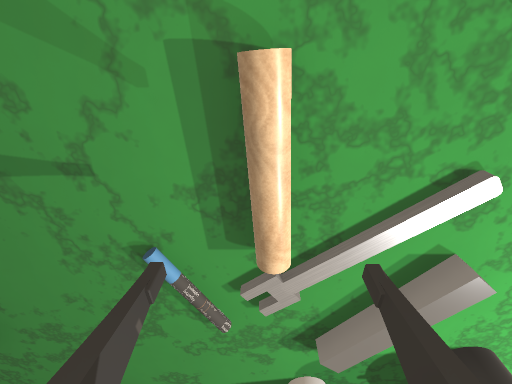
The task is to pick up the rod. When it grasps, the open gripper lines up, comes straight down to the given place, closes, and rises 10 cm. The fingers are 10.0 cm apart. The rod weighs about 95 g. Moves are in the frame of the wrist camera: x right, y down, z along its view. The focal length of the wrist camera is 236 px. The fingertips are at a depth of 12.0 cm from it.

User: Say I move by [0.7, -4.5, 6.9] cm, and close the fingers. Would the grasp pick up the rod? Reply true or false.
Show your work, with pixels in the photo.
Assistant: Open fingertips: [206, 184] and [331, 184]
Their height above the table: 1.9 cm
Way in: clear.
The fingers overlap it by 1.5 cm from their tips.
Width at the pads: 3.3 cm
Once gripped, the pads press on it about 5° from head-on.
Weight: about 95 g
Center of mass: [269, 178], 0.4 cm horizontally from the middle of where it's gripped
The pads can hold that.
Answer: true

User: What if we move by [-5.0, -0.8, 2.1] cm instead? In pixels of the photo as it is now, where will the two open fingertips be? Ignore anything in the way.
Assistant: [97, 243] and [262, 245]

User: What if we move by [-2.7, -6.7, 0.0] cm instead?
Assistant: [113, 137] and [309, 135]

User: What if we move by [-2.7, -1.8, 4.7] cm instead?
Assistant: [153, 221] and [293, 222]

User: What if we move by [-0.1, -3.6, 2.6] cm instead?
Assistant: [180, 197] and [342, 197]

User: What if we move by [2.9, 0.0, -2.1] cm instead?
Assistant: [215, 284] and [456, 287]

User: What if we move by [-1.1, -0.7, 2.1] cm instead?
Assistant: [161, 246] and [328, 247]

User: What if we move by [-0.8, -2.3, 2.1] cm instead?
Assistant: [165, 218] and [333, 219]
